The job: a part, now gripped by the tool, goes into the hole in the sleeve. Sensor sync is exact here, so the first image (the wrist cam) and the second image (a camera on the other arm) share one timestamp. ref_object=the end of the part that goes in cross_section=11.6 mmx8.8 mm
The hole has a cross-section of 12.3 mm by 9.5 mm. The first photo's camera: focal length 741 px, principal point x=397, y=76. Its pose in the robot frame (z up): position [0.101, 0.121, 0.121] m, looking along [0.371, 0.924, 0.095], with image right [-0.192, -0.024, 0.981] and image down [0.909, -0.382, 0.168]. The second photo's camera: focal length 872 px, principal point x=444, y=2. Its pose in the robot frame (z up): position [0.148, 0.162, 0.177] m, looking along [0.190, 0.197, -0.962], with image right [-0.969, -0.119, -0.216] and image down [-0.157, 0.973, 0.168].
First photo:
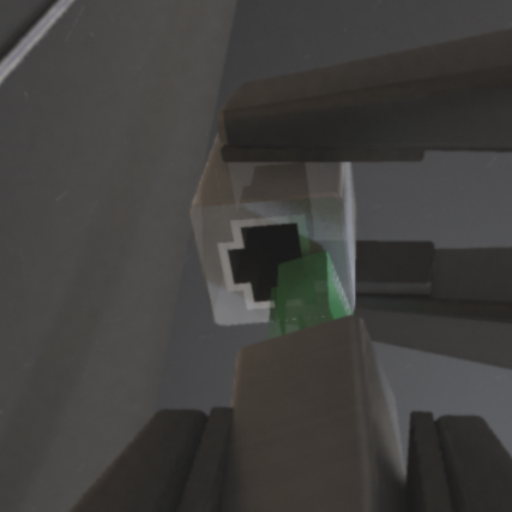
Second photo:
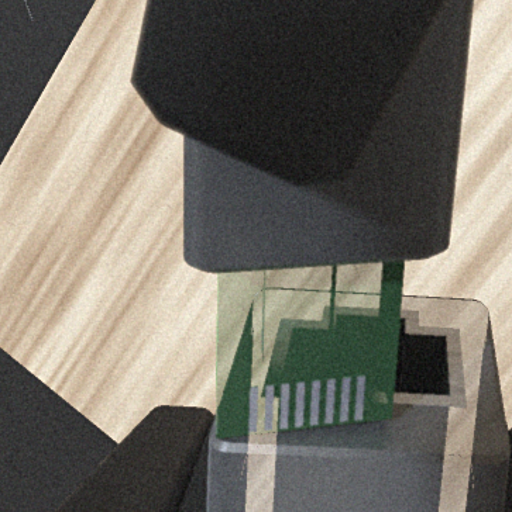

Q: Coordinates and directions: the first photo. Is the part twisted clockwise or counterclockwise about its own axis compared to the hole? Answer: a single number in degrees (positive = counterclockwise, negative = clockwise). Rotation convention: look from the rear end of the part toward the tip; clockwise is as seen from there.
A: 12.3
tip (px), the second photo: x=301, y=396
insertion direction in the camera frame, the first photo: [-0.05, -0.41, 0.91]
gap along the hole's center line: 0.4 mm
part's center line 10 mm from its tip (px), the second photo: x=307, y=272
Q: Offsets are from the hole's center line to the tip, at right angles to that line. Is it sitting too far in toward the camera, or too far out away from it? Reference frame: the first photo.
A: Too far out away from it
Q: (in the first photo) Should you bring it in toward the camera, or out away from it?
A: In toward the camera
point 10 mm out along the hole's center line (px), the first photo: x=266, y=316
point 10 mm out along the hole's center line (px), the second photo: x=377, y=240
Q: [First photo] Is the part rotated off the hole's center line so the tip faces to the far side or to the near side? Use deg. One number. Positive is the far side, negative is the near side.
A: 0.6
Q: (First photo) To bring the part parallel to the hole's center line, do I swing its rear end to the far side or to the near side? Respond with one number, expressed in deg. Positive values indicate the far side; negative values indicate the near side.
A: 0.6
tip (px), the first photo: x=316, y=288
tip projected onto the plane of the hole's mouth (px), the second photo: x=301, y=401
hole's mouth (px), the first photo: x=275, y=263
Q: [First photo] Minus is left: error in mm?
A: 5.9 mm
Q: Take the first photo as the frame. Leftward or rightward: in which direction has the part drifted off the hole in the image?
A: Rightward
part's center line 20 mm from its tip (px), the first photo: x=319, y=411
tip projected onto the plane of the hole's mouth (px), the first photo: x=317, y=286
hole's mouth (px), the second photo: x=367, y=360
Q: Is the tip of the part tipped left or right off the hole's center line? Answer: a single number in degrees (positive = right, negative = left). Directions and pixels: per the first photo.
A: -3.7
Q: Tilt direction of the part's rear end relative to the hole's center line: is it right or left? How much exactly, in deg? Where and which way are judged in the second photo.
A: 0.4° left
